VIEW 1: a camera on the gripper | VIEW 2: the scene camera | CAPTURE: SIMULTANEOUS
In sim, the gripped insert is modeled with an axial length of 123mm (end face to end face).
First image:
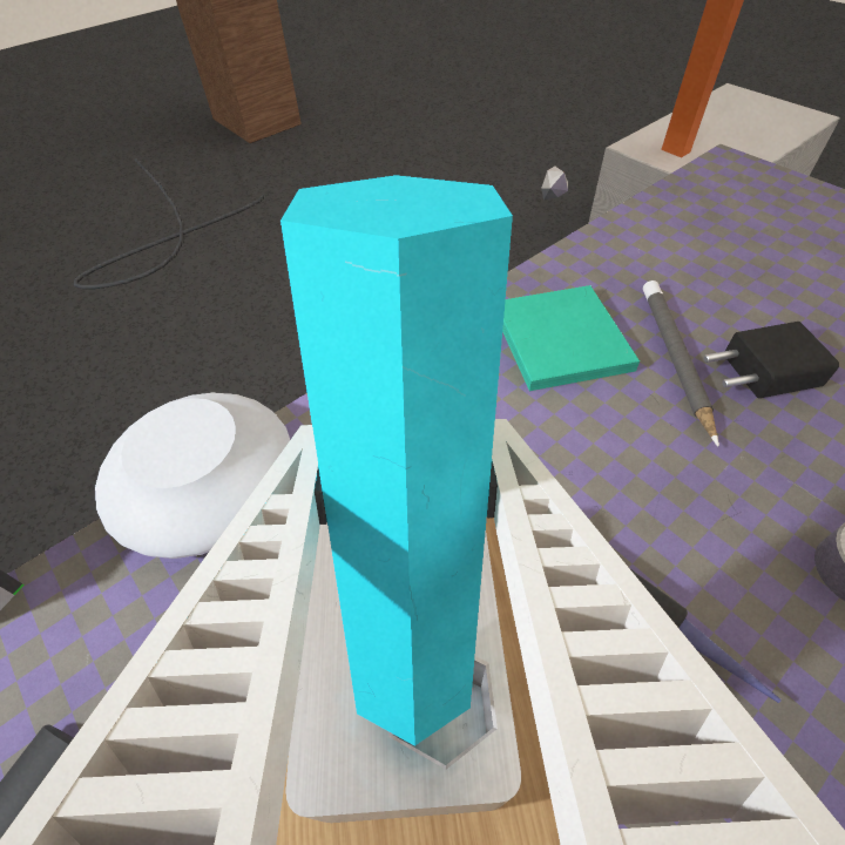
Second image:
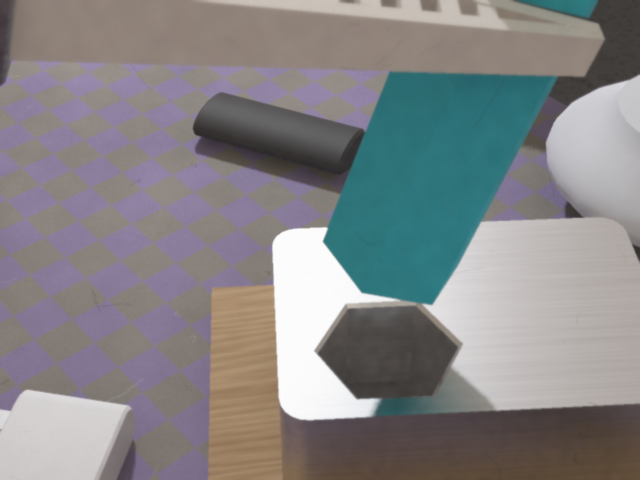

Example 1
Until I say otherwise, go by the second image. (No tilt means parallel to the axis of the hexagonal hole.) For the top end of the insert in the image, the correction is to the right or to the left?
left

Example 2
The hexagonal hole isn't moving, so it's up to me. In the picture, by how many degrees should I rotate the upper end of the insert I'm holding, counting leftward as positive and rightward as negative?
16.2°

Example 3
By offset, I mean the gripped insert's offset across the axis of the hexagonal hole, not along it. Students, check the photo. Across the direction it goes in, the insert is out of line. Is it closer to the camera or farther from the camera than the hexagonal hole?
Farther

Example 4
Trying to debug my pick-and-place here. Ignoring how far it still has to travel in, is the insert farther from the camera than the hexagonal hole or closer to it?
Farther

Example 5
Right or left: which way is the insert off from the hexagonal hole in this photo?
It's off to the left.
